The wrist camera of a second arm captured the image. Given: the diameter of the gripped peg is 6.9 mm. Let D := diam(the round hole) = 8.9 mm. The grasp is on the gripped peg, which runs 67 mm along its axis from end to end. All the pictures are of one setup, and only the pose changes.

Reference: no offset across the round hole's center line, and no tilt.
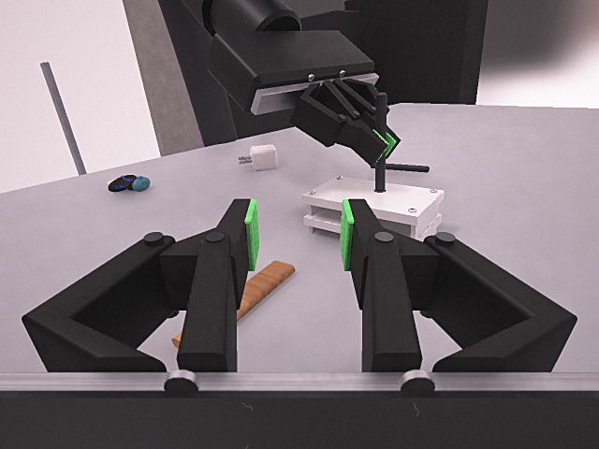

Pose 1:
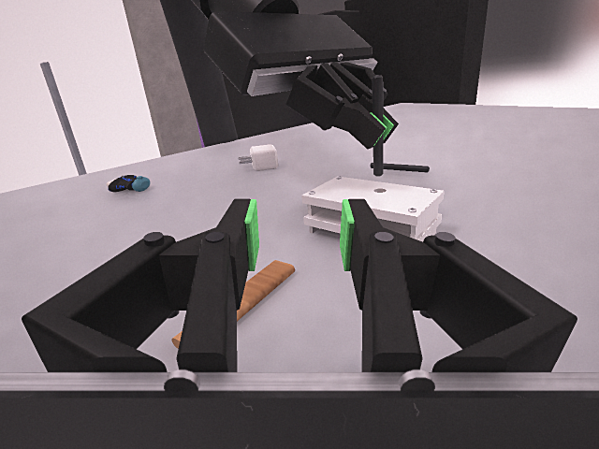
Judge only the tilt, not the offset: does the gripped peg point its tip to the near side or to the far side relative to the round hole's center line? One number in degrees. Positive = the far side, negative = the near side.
-0.6
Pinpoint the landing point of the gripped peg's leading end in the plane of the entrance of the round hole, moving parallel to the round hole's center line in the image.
(378, 189)

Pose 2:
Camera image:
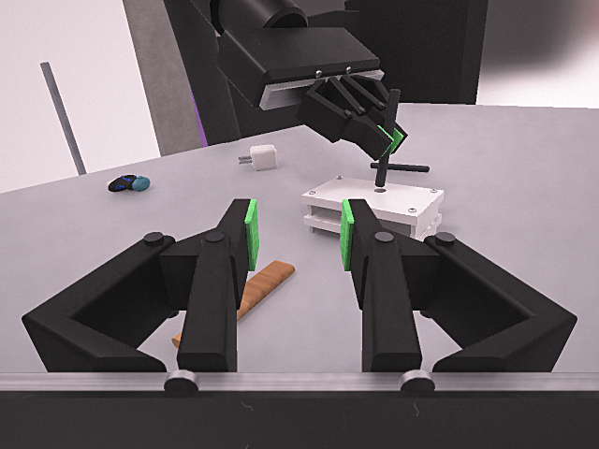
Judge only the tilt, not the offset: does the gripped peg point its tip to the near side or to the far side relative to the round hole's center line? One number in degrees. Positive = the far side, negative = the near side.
-11.1
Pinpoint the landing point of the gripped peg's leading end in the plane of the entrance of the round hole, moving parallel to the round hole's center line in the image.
(379, 190)

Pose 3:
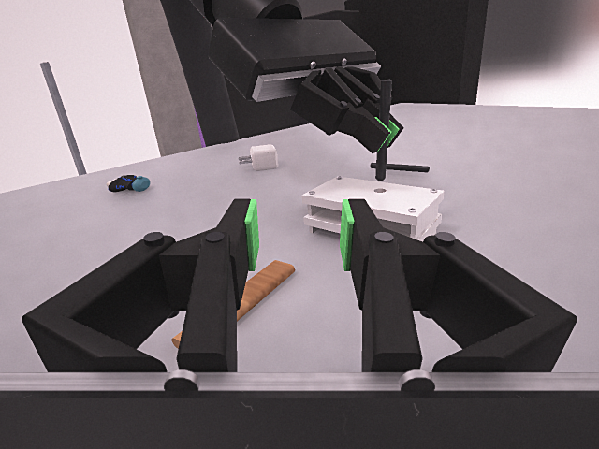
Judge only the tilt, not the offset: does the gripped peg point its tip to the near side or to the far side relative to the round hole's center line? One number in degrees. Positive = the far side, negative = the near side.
-3.5
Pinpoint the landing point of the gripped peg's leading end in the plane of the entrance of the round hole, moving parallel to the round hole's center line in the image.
(380, 190)

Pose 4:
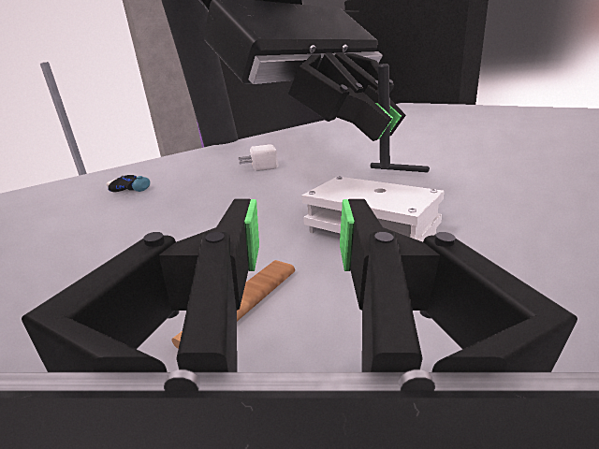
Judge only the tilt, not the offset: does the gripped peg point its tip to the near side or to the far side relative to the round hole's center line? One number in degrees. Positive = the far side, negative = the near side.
3.0
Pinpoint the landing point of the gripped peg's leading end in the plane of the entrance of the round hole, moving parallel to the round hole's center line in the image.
(384, 191)

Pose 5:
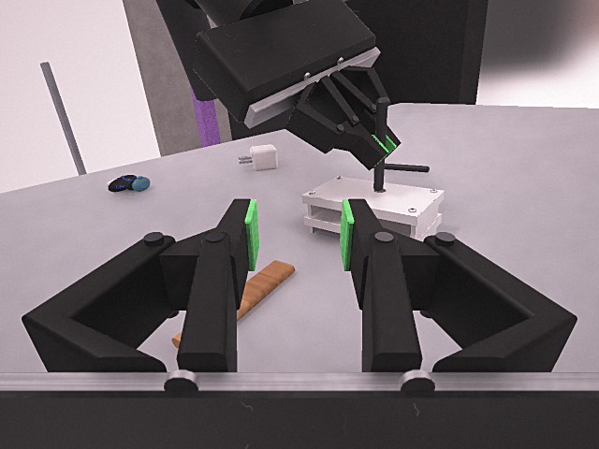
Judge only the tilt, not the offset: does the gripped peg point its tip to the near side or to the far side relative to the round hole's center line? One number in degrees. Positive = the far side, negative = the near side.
15.2
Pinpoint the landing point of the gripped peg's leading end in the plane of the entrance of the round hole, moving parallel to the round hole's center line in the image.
(378, 190)

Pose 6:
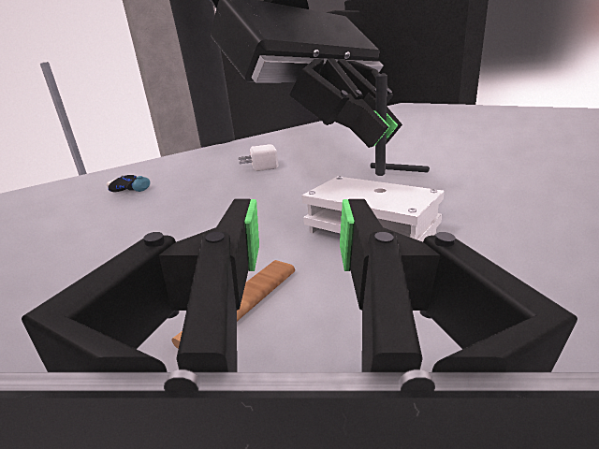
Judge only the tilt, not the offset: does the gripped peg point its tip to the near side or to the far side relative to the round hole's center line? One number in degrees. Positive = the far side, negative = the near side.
0.2
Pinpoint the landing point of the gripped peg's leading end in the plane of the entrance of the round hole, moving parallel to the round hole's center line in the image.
(380, 190)

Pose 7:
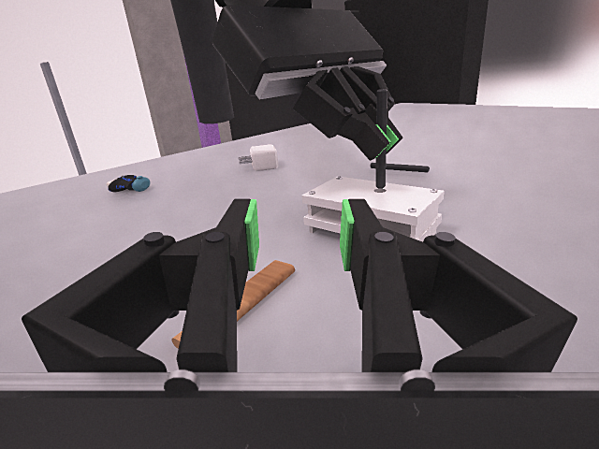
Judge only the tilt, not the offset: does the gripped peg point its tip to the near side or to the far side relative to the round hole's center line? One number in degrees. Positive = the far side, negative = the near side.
-3.3
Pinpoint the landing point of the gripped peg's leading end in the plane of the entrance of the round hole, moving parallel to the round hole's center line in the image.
(380, 190)
